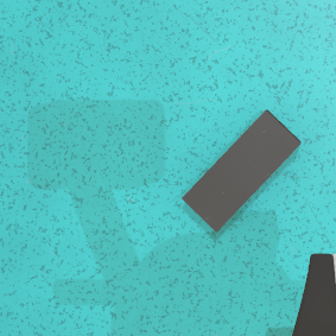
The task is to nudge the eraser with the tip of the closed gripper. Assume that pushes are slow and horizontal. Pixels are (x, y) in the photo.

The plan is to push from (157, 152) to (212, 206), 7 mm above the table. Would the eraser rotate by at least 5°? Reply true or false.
true
